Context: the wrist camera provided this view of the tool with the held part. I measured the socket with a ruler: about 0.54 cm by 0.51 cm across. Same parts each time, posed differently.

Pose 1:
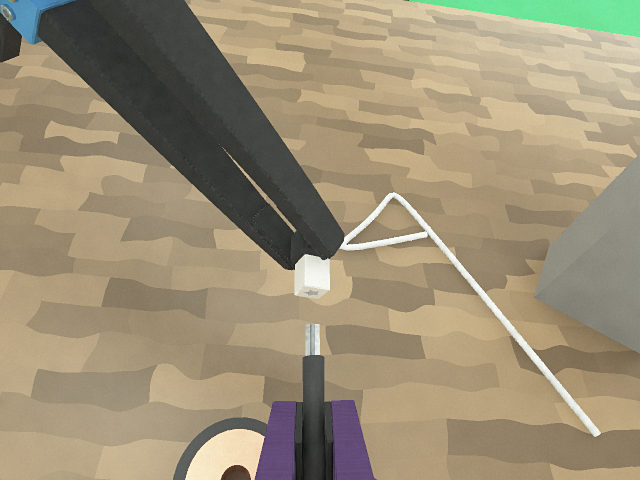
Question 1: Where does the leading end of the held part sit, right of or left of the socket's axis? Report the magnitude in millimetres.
0 mm
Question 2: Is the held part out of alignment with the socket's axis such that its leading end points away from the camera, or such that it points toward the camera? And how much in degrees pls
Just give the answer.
0°
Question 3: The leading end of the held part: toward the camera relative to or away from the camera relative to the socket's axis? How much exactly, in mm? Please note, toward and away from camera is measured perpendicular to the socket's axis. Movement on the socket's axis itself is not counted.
0 mm

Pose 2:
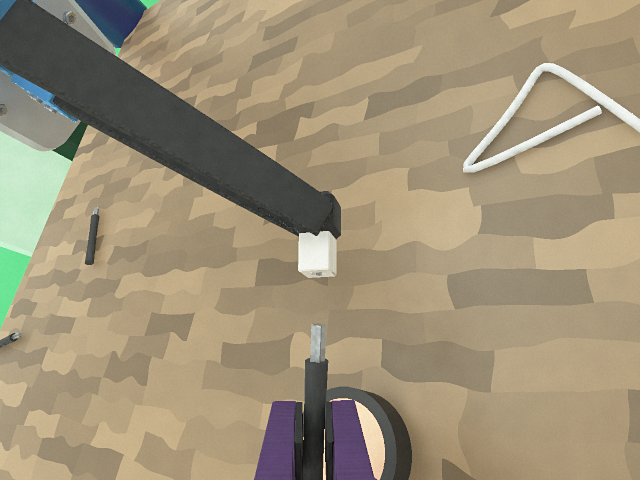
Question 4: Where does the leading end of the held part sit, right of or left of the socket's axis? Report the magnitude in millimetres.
0 mm
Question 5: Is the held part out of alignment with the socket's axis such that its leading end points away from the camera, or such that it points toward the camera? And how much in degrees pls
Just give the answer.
toward, 18°
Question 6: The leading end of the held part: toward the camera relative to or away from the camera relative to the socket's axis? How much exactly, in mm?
away, 2 mm

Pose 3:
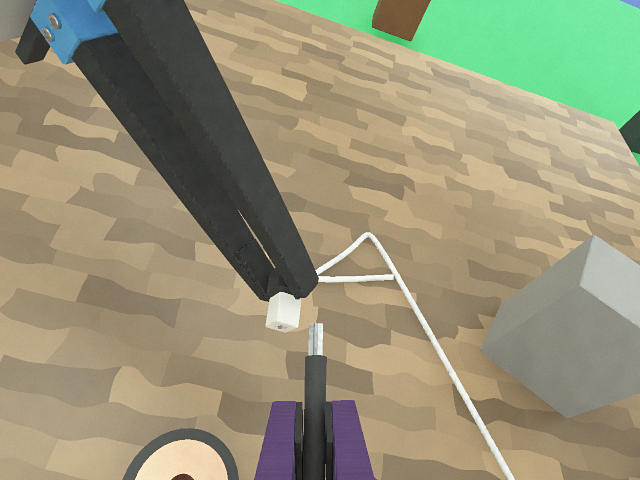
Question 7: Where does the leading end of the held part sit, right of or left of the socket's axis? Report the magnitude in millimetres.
right, 12 mm
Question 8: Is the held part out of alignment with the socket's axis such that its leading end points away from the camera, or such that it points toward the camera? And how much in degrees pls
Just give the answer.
toward, 3°
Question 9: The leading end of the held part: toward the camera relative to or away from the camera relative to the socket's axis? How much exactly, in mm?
toward, 21 mm

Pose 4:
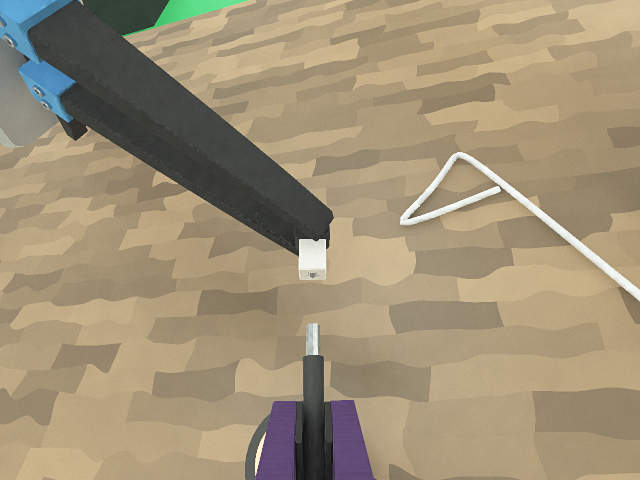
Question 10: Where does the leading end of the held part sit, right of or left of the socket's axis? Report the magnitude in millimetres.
0 mm
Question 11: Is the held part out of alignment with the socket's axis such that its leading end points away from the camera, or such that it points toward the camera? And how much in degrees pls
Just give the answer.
0°
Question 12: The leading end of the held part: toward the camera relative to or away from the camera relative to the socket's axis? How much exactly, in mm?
0 mm

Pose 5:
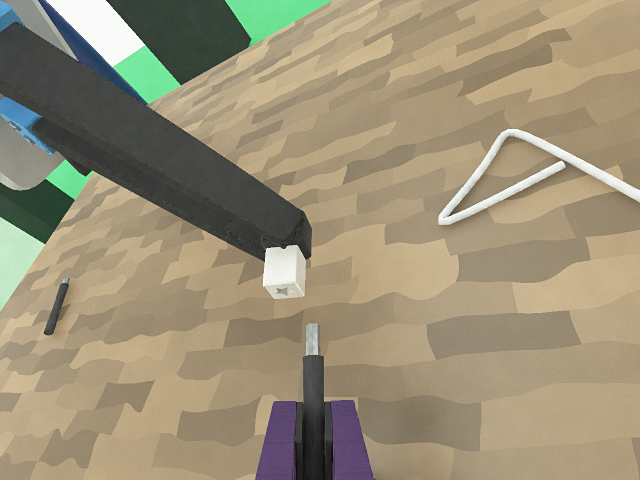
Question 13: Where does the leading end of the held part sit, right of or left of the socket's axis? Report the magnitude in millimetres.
right, 9 mm
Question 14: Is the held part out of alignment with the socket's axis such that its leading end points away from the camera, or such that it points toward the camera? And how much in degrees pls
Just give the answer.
toward, 3°
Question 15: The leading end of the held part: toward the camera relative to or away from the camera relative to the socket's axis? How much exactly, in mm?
away, 24 mm
